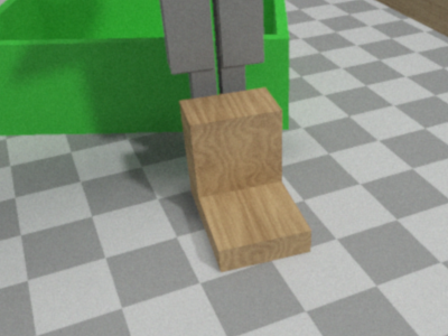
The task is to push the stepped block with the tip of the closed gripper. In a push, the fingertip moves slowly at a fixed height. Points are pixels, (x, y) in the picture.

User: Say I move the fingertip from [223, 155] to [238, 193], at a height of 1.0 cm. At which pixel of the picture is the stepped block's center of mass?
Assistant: [238, 173]

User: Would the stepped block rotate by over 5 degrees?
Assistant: No
